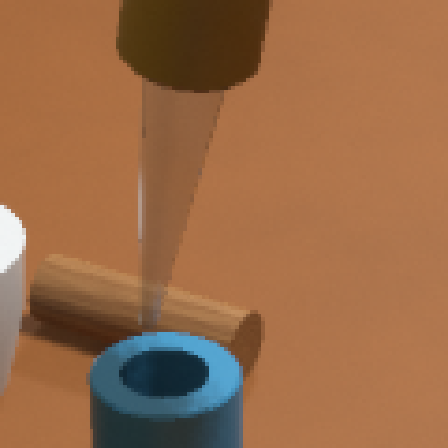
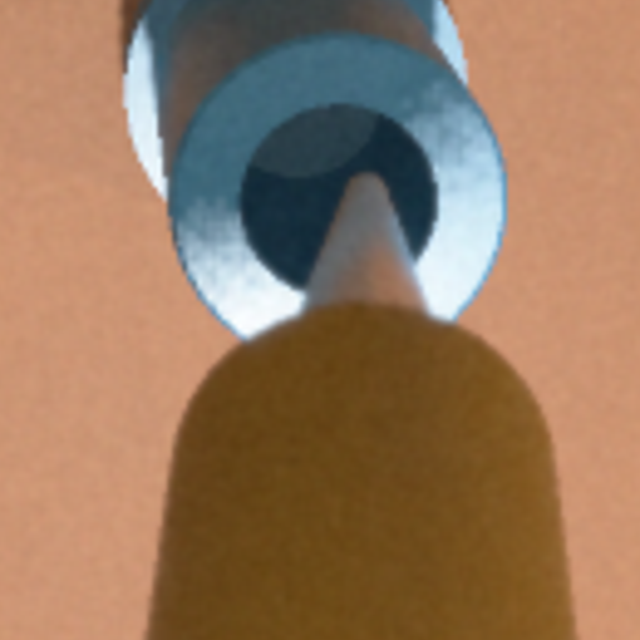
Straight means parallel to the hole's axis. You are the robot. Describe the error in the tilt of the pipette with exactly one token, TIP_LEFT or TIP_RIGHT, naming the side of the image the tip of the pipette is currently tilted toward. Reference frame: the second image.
TIP_RIGHT
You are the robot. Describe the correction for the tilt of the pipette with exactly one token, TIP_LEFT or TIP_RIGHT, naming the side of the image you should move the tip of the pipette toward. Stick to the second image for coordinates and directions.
TIP_LEFT
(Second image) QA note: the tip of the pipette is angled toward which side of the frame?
Right
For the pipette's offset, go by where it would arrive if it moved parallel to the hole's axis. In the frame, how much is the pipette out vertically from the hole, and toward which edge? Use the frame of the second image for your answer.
2.0 mm, toward the top edge
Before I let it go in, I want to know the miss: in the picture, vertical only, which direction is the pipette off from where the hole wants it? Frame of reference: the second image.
Up
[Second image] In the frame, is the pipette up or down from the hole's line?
It's up from the line in the frame.
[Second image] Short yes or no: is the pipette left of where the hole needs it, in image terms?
No
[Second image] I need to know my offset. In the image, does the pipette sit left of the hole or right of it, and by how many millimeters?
Right of it, 1.0 mm
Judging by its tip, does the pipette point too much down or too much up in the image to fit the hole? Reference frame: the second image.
up
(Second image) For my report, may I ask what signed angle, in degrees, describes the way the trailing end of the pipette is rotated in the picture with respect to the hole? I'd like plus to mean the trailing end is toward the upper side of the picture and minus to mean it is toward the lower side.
-7.8°
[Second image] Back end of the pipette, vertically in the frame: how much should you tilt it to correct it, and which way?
7.8°, up
